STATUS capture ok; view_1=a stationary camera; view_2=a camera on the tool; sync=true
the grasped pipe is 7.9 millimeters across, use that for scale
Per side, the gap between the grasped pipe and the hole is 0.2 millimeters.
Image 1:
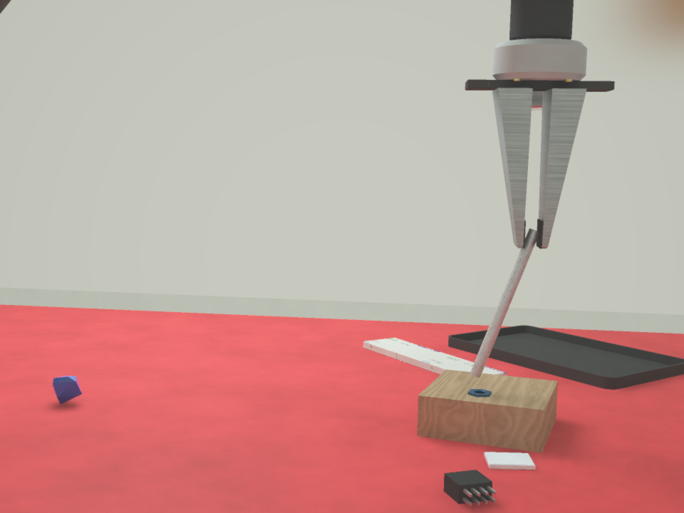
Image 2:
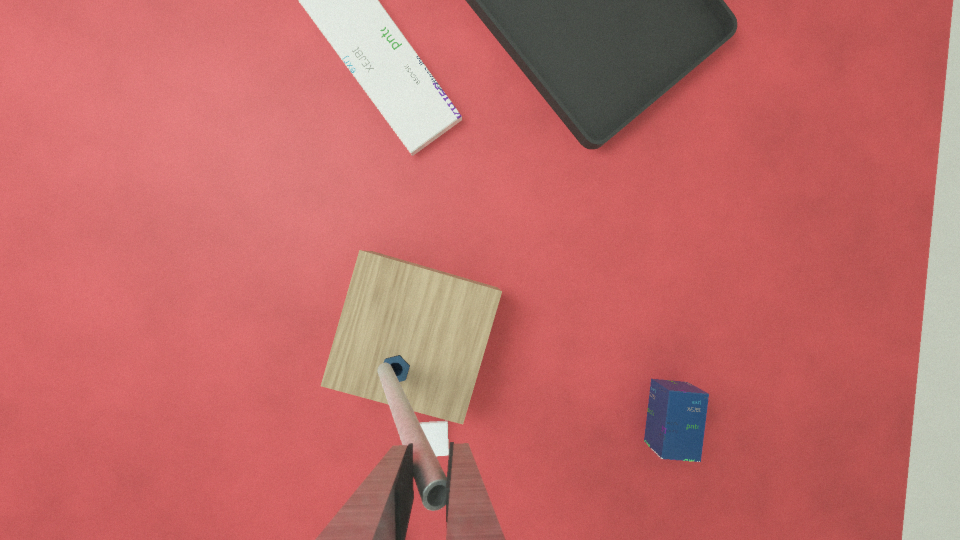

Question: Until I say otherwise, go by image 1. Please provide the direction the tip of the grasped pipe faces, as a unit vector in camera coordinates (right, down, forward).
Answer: [-0.36, 0.93, 0.11]

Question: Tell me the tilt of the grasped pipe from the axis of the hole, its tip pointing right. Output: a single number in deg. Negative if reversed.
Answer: -20

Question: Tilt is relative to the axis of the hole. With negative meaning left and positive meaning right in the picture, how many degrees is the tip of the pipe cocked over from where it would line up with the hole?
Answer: -20°

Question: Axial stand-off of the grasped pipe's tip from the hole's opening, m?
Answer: 0.011 m

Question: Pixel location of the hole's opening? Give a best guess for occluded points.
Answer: (479, 391)

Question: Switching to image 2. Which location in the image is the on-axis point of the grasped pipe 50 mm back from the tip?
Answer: (398, 403)

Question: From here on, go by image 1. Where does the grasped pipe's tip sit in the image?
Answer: (475, 375)

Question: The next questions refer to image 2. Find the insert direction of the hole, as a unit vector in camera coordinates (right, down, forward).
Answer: [-0.04, -0.03, 1.00]

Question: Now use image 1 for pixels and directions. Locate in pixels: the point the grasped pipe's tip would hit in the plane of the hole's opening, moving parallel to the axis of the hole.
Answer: (474, 390)

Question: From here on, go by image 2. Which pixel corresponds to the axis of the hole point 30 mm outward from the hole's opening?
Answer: (382, 388)

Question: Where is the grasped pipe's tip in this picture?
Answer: (384, 369)

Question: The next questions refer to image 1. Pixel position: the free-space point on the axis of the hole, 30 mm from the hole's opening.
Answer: (481, 351)

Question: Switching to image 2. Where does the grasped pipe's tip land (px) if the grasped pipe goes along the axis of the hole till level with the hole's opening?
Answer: (389, 363)

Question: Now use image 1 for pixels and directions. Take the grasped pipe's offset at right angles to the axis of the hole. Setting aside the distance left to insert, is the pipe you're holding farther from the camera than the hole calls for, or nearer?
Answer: Farther

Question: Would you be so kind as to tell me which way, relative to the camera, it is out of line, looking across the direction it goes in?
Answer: Away from the camera

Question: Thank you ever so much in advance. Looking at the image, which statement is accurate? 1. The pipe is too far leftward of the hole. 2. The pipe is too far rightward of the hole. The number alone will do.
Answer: 1

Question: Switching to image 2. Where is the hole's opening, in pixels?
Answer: (395, 369)

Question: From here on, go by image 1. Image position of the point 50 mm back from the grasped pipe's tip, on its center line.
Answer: (501, 312)

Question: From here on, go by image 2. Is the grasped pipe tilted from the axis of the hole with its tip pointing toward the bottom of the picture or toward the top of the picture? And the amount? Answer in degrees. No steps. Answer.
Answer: Down, 1 degree
